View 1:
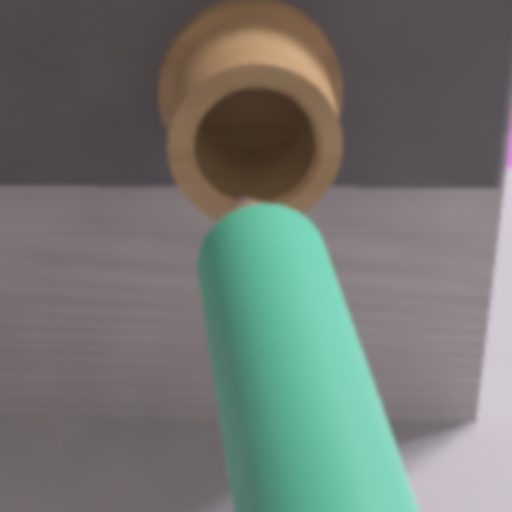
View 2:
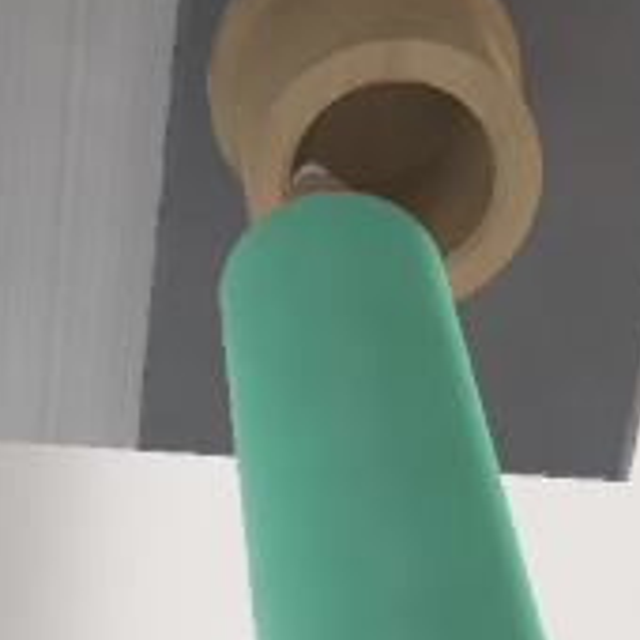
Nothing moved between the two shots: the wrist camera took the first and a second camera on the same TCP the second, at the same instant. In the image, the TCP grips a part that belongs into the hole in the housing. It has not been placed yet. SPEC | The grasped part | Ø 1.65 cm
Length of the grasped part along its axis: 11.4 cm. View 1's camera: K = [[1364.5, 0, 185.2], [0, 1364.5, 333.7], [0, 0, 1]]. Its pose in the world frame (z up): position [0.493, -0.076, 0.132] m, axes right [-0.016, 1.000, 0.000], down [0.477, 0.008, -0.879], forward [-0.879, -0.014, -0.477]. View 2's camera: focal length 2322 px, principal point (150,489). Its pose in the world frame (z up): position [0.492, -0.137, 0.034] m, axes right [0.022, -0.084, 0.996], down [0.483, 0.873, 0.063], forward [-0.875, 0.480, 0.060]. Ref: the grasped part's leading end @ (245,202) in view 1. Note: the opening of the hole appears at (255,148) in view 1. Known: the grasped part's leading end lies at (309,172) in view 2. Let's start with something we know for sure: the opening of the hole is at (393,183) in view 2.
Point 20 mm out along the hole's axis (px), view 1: (260,204)
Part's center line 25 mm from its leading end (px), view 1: (265,279)
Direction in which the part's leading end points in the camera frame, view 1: [-0.06, -0.47, 0.88]
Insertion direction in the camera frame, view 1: [0.01, -0.48, 0.88]
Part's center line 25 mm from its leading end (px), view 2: (338,322)
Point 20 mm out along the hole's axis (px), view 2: (424,282)
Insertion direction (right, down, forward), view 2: [-0.02, -0.49, 0.87]
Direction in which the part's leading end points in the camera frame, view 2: [-0.02, -0.55, 0.84]
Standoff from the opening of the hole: 2.0 mm
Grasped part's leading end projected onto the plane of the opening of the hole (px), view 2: (307,163)
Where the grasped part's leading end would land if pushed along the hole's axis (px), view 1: (245,196)
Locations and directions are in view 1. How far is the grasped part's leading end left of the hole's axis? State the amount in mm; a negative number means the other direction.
+1.8
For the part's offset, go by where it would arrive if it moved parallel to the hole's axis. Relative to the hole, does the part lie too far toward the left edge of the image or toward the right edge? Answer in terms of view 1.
It lies too far toward the left edge.
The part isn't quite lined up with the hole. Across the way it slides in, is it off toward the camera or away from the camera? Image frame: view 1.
away
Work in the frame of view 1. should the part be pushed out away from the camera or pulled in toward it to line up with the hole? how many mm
pulled in toward the camera, 7.1 mm
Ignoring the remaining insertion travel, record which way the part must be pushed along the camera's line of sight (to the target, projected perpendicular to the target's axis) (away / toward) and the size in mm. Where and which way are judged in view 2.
Away, 3.7 mm
